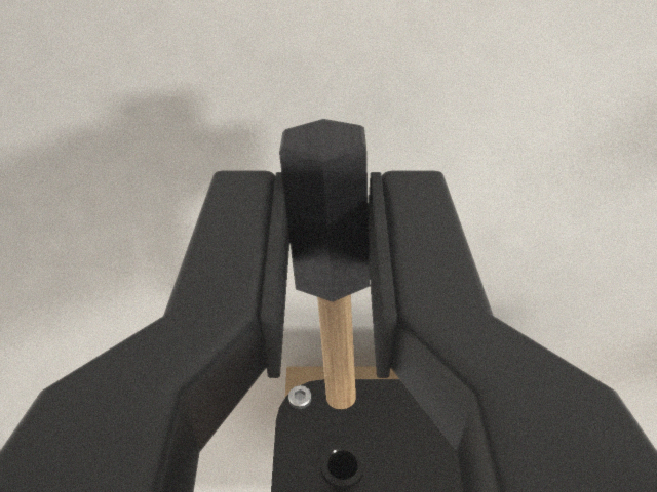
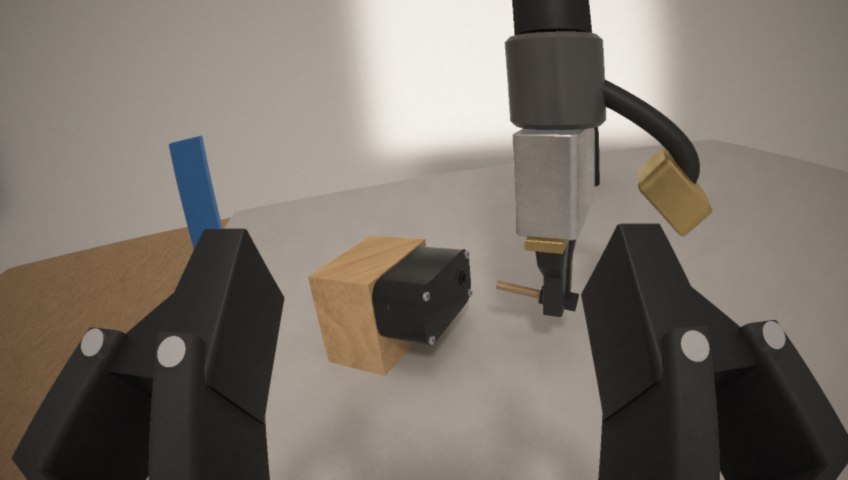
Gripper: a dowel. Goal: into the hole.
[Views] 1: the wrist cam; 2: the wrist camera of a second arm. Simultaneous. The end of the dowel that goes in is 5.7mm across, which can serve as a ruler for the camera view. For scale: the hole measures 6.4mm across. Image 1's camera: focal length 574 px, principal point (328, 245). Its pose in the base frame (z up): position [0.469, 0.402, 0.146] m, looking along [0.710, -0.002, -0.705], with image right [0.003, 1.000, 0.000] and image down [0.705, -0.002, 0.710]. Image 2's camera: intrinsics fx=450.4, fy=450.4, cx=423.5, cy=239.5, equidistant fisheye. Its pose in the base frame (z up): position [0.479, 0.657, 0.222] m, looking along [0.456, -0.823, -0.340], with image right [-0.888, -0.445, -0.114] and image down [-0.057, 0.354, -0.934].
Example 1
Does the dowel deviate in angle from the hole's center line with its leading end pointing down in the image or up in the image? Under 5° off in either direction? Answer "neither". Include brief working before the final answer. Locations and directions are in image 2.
Leading end at (497, 284)
50 mm back along its center line: (570, 301)
If it were straight, that would be at (571, 291)
The difference has a component of 10.3 px down in the image
At about 1.57 px/mm, that's 10.3 / 1.57 = 6.6 mm
Its back end leans asin(6.6 / 50) = 8° that way, so its leading end points up in the image
Answer: up

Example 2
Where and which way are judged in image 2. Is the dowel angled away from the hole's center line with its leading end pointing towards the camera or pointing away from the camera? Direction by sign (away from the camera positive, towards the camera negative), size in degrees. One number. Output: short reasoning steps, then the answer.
If it were straight, the dowel would be seen about 73° from end-on
It's seen about 80° from end-on
Its back end leans 80 - 73 = 7° away from the camera, so its leading end points towards the camera
Answer: -7

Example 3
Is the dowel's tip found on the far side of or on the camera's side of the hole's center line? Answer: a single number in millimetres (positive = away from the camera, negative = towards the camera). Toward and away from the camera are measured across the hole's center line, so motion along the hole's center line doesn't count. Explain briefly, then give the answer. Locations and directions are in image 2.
Image 2: leading end at (497, 284), hole at (463, 278)
Image 1: leading end at (341, 397), hole at (342, 463)
Let g be the gap along the axis, d the offset away from image 2's camera, and s the offset downward in image 2
s ≈ 2.2 mm
In image 2 it looks 22.4 mm out along the axis: 0.93 g + 0.37 d = 22.4
In image 1 it looks -0.7 mm across the axis (right is positive): -0.91 d + 0.42 s = -0.7
Solving: g = 23.4 mm, d = 1.8 mm
Answer: 1.8

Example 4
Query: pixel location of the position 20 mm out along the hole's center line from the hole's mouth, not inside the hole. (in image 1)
(344, 418)

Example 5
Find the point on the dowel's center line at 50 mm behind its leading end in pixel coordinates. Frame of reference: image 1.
(324, 164)

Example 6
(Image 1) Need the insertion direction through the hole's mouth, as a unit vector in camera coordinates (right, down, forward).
[0.00, 0.70, 0.71]

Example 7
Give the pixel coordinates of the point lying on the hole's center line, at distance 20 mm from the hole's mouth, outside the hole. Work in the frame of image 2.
(491, 280)

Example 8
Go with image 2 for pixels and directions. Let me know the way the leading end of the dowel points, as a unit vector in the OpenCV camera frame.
[-0.92, -0.20, 0.34]

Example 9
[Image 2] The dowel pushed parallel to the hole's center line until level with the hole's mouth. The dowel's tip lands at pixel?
(464, 281)

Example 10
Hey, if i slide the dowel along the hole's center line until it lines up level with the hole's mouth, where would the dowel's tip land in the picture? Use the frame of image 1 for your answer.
(339, 451)
